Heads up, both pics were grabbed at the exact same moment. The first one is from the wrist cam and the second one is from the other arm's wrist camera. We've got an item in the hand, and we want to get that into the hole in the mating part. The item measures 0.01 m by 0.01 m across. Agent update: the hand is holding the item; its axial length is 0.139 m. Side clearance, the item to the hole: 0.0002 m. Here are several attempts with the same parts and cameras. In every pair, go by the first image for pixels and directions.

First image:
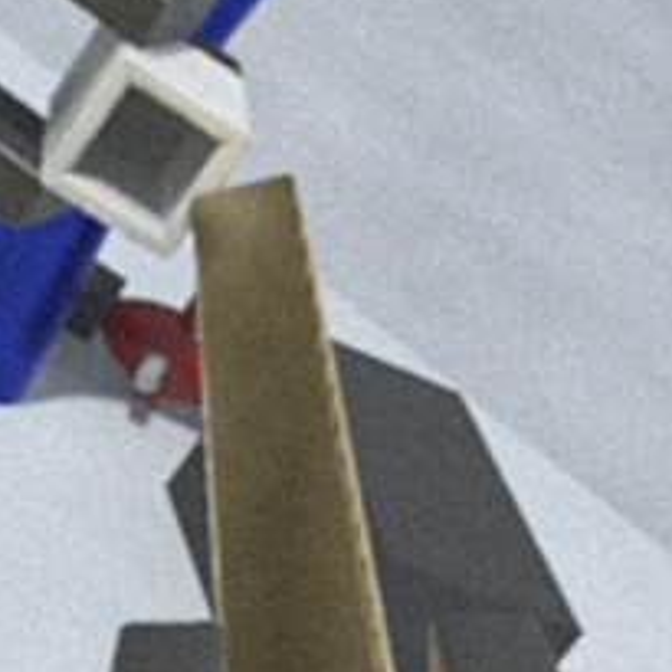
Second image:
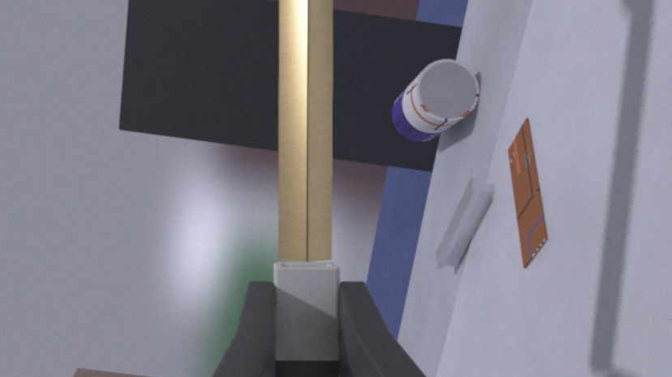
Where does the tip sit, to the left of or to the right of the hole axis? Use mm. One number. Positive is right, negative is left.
9.4

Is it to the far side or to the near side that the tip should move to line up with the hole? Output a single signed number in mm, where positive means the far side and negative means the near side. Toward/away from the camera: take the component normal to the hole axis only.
-8.1

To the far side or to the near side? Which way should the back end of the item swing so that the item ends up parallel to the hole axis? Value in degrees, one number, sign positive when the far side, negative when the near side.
0

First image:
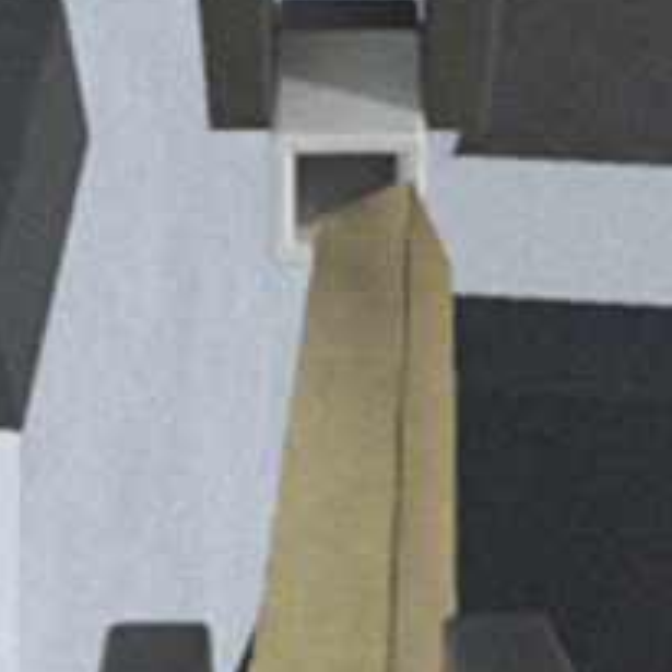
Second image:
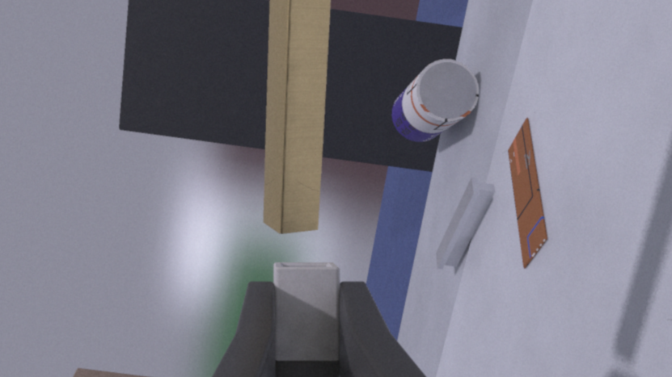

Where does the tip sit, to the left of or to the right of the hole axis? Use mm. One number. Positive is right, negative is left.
3.6

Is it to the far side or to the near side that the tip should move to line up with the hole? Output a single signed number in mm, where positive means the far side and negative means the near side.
0.8

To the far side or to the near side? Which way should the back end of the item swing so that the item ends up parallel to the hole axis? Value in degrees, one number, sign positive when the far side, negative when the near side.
16

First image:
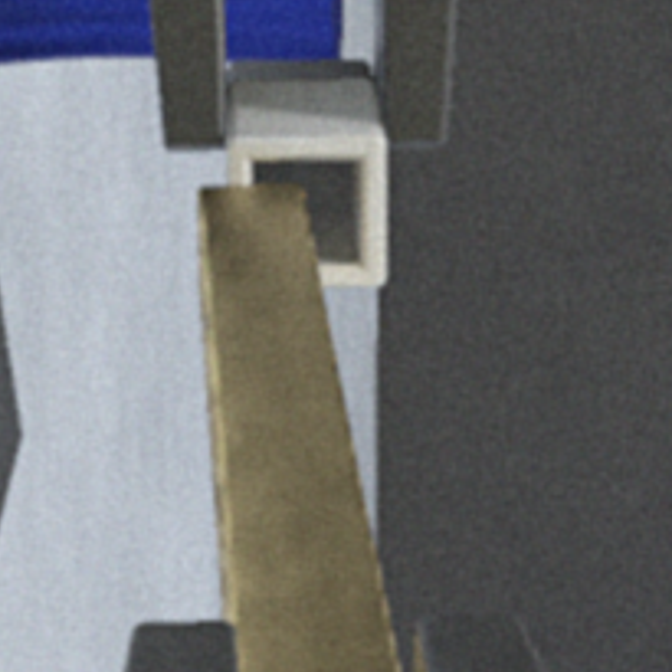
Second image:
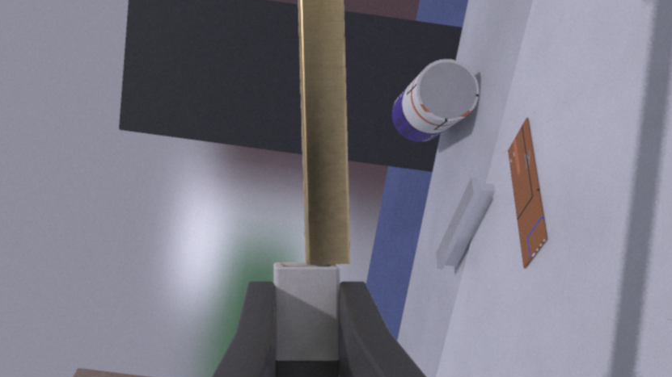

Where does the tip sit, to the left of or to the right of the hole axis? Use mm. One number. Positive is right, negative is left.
-5.4

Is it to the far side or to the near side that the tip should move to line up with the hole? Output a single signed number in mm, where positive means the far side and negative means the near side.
-1.6

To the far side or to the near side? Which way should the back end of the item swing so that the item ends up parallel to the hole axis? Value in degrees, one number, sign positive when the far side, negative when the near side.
1
